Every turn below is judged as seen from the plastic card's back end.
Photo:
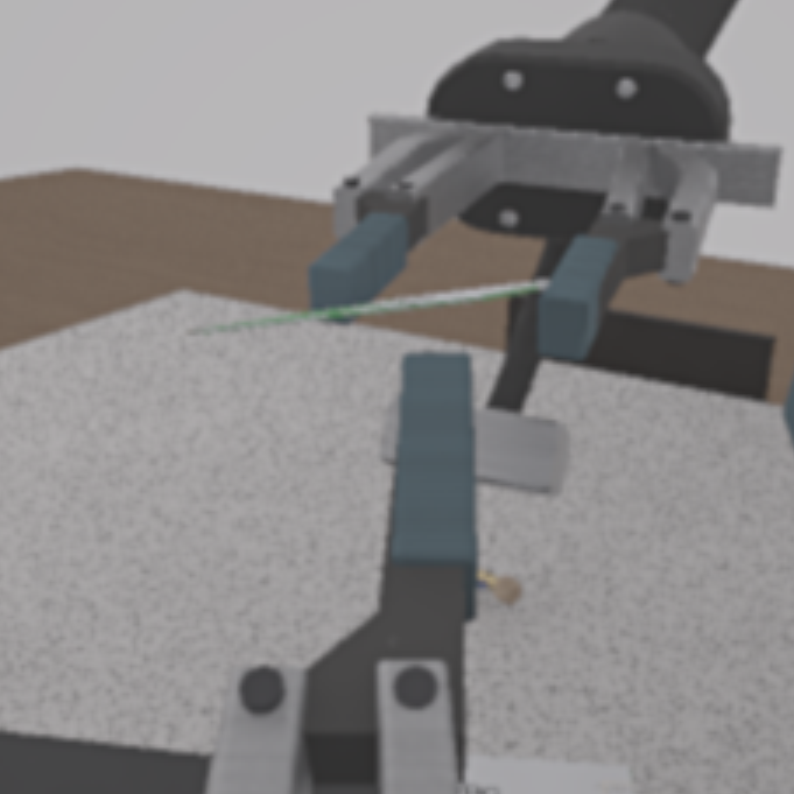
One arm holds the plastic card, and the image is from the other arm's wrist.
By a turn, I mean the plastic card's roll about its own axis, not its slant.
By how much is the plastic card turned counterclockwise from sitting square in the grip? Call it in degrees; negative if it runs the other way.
-14
